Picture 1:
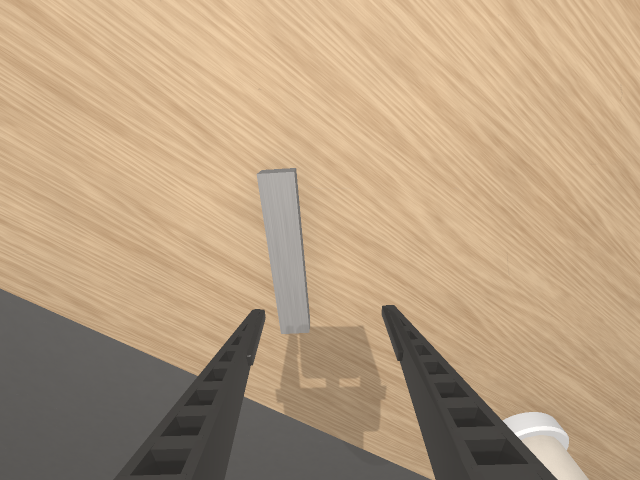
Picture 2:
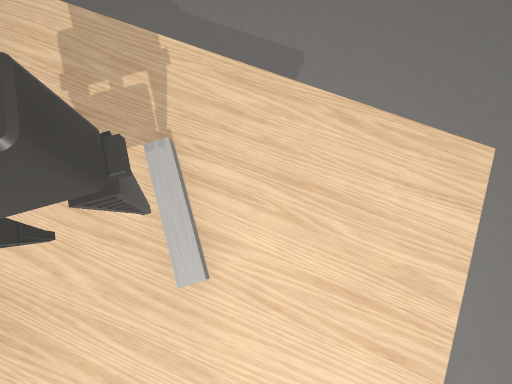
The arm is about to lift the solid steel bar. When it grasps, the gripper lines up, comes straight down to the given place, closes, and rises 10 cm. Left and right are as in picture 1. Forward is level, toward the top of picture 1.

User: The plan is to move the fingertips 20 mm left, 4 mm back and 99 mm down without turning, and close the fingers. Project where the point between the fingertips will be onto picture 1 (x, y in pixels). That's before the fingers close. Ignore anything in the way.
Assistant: [298, 240]

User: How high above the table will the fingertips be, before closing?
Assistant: 8 mm

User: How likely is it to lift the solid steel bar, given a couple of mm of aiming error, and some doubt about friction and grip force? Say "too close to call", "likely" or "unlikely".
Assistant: likely

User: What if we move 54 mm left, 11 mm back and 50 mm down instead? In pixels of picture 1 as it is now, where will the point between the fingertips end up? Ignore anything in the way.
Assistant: [244, 278]

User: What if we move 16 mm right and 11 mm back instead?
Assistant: [353, 328]
